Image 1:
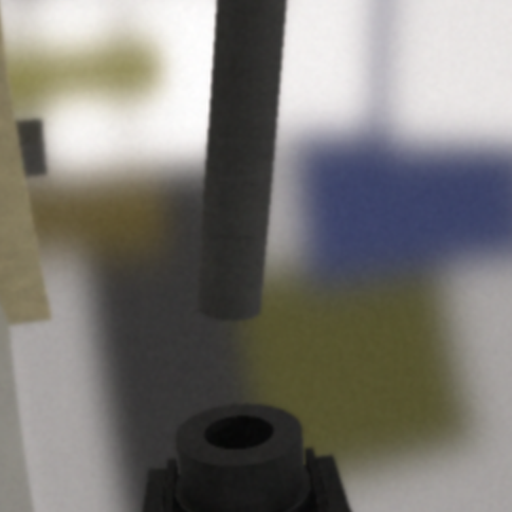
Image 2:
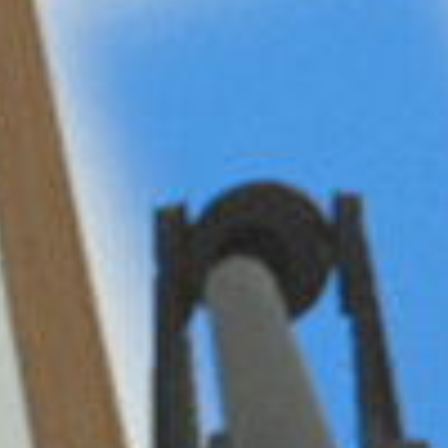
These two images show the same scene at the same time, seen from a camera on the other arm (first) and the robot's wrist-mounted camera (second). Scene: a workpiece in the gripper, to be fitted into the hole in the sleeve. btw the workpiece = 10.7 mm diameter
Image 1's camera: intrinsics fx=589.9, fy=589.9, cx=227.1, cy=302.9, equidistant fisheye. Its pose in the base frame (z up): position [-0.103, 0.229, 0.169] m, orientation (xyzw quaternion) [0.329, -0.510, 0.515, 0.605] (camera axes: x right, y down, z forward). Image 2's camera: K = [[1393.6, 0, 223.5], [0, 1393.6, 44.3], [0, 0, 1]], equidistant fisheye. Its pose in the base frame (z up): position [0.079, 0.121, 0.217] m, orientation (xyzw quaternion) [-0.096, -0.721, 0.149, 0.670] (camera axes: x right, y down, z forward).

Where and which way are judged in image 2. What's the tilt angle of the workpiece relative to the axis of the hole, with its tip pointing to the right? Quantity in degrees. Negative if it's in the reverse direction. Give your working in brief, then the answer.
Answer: Tip at (240, 292)
50 mm back along its center line: (262, 383)
If it were straight, that would be at (199, 344)
The difference has a component of 62.6 px to the right
At about 8.6 px/mm, that's 62.6 / 8.6 = 7.3 mm
Its rear end leans asin(7.3 / 50) = 8° that way, so its tip points to the left
=> -8
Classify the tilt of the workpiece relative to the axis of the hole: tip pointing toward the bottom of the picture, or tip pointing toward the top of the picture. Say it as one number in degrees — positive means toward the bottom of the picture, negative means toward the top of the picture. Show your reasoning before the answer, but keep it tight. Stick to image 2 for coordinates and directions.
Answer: Tip at (240, 292)
50 mm back along its center line: (262, 383)
If it were straight, that would be at (199, 344)
The difference has a component of 38.4 px toward the bottom of the picture
At about 8.44 px/mm, that's 38.4 / 8.44 = 4.5 mm
Its rear end leans asin(4.5 / 50) = 5° that way, so its tip points toward the top of the picture
=> -5
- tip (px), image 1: (228, 307)
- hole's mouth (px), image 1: (238, 431)
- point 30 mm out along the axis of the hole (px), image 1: (226, 273)
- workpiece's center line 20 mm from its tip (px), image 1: (237, 189)
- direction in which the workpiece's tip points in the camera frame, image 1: [-0.07, 0.92, 0.38]
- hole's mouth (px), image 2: (253, 263)
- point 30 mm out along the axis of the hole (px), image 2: (236, 283)
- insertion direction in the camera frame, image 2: [0.11, 0.05, 0.99]
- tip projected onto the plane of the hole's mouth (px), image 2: (253, 274)
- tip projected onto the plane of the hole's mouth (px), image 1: (238, 436)
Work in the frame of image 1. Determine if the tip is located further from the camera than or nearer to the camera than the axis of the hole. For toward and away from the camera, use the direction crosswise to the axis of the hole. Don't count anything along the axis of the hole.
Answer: nearer
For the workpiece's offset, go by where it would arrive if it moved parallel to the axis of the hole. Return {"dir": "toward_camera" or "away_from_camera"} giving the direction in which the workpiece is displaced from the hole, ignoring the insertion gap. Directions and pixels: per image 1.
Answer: {"dir": "toward_camera"}
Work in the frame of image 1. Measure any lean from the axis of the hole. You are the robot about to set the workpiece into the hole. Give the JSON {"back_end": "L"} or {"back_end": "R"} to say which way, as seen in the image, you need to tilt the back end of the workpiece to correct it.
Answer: {"back_end": "L"}
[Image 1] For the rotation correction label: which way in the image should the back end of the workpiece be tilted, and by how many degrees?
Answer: Left, 8°
